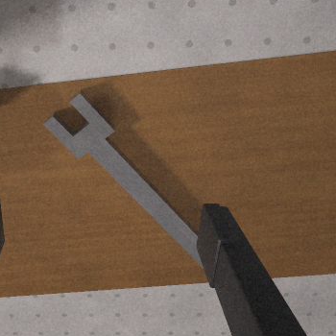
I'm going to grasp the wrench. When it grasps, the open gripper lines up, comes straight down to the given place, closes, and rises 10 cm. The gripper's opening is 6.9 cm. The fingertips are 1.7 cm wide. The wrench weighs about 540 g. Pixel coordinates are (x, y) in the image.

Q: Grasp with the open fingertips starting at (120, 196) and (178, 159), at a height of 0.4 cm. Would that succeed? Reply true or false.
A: true
